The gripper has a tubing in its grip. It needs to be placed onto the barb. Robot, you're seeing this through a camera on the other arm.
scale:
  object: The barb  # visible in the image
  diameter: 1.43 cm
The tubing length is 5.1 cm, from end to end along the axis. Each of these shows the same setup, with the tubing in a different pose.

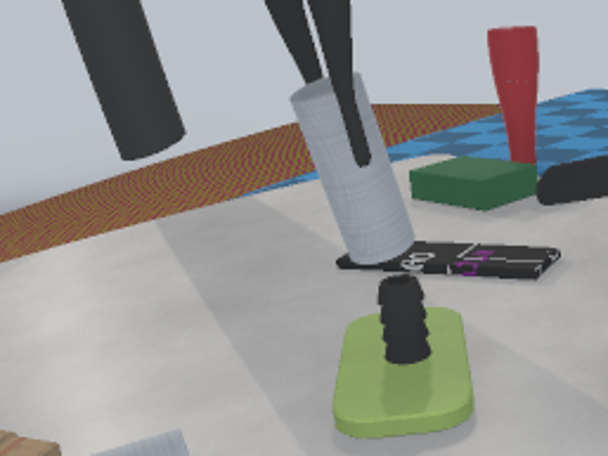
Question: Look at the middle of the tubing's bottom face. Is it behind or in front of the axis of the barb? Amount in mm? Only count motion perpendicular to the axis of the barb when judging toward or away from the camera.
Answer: 4 mm behind
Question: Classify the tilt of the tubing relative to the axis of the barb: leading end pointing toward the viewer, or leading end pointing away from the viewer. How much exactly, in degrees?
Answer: 10° away
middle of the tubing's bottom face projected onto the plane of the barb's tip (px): (386, 278)

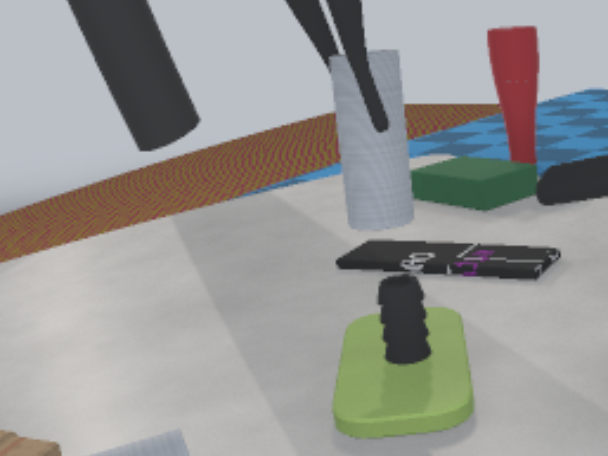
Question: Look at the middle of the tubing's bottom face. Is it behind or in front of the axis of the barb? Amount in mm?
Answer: 14 mm behind
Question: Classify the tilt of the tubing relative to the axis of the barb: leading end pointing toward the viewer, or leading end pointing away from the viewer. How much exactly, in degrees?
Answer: 1° toward
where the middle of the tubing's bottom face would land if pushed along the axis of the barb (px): (387, 267)

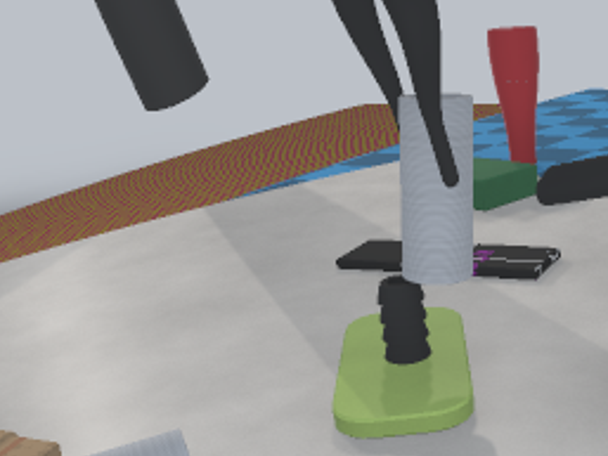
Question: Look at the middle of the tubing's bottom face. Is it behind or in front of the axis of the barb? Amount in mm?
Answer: 5 mm in front
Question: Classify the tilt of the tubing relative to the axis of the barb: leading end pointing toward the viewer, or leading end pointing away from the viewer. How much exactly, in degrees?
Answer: 2° toward
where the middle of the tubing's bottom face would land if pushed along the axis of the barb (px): (438, 281)

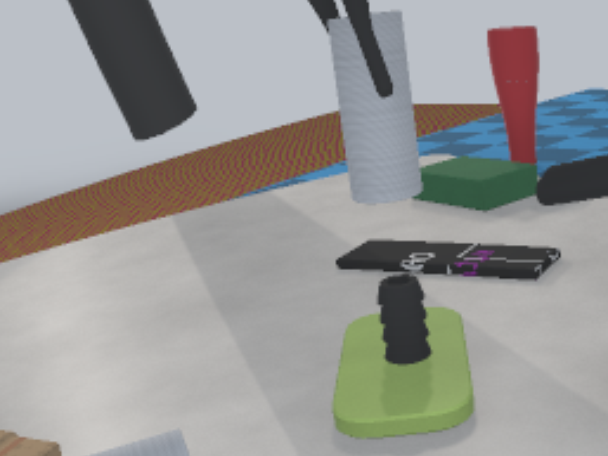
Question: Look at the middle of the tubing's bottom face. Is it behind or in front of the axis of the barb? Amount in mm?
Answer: 0 mm
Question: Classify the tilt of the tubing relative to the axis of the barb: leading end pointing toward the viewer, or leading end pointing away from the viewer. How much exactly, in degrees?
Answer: 0°
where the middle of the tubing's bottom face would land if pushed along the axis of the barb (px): (398, 280)

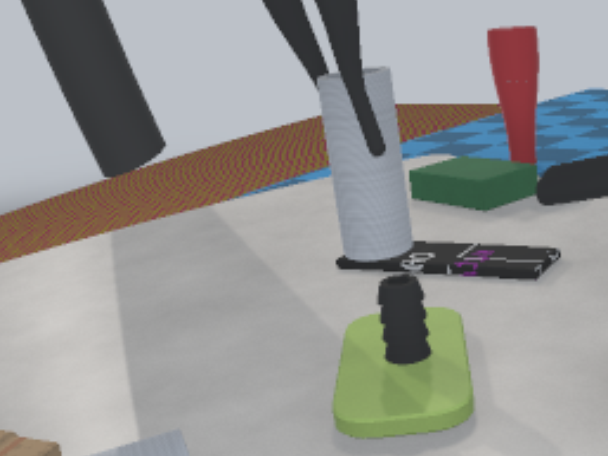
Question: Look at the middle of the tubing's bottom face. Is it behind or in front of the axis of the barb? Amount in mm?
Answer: 1 mm in front
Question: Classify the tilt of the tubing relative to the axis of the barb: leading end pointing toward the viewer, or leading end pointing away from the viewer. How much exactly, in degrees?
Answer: 1° away
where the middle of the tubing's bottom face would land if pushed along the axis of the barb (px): (383, 283)

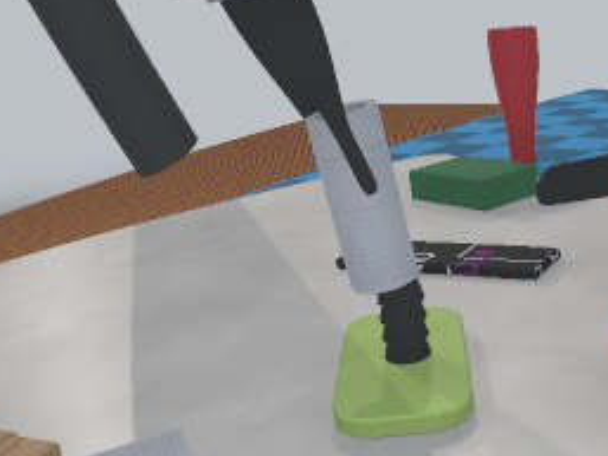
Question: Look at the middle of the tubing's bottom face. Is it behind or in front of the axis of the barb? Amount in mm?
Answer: 1 mm in front
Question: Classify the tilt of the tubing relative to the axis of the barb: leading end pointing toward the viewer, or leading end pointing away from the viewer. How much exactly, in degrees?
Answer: 3° away
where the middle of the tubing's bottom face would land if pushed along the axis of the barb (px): (385, 283)

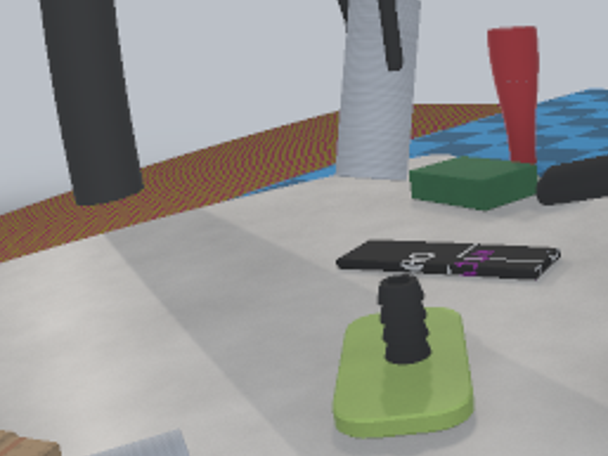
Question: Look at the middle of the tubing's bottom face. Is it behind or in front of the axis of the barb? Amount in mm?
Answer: 2 mm in front
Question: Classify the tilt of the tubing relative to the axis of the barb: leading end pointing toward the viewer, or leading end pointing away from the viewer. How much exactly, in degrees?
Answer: 13° toward
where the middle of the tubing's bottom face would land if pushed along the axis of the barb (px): (385, 284)

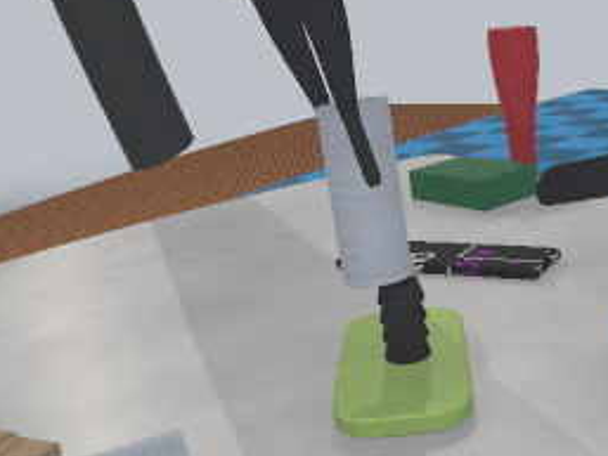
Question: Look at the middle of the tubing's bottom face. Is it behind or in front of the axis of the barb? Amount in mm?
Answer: 2 mm in front
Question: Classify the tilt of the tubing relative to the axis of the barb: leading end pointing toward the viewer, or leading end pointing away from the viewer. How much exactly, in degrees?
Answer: 3° toward
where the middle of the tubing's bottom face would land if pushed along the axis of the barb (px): (379, 285)
